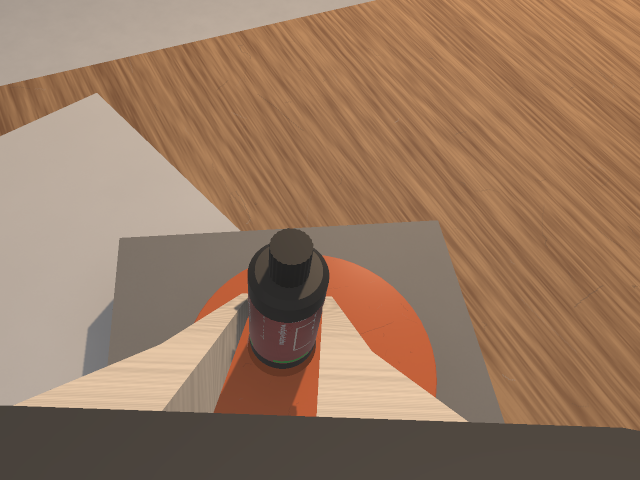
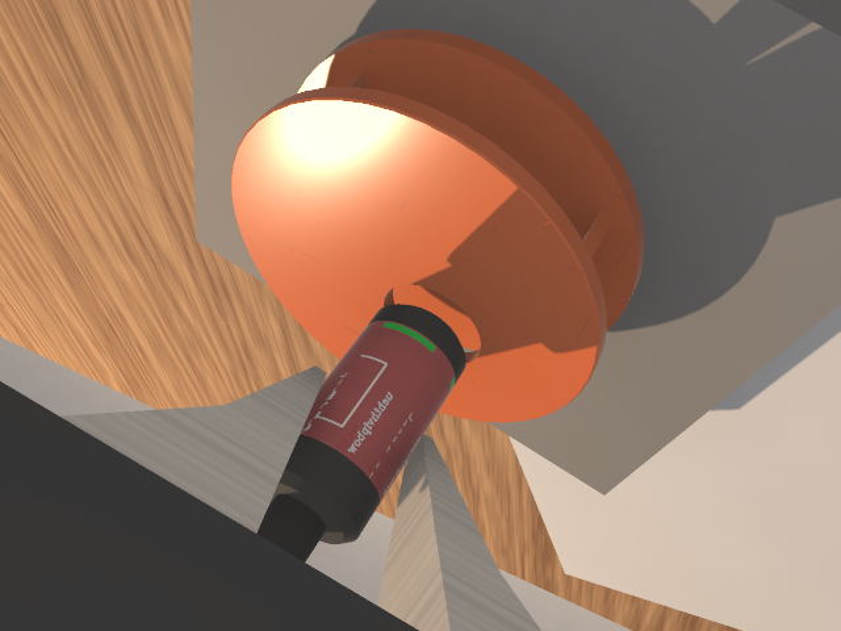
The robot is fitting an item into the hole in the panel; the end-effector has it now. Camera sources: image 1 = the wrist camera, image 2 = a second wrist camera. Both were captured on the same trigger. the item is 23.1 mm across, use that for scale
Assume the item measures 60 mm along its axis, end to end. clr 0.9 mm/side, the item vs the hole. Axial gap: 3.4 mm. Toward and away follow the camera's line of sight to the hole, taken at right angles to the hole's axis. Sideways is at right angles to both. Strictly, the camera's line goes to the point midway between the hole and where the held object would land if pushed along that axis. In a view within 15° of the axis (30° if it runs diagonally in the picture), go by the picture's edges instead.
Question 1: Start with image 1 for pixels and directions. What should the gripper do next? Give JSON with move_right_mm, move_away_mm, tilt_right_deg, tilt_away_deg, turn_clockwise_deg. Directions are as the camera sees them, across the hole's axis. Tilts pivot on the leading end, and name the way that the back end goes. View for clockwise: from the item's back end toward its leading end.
{"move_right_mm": 0.0, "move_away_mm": 0.0, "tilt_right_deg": 0, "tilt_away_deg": 0, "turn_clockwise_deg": 0}
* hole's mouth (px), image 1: (282, 343)
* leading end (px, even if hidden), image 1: (282, 339)
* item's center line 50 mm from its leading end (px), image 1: (289, 267)
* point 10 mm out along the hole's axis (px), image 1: (283, 331)
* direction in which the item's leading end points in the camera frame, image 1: [-0.10, 0.56, 0.82]
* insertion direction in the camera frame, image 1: [-0.10, 0.56, 0.82]
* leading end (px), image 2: (424, 336)
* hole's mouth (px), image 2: (431, 326)
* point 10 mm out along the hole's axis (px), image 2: (409, 357)
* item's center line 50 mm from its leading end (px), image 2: (296, 520)
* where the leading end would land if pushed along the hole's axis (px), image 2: (431, 326)
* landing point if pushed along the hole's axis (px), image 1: (282, 343)
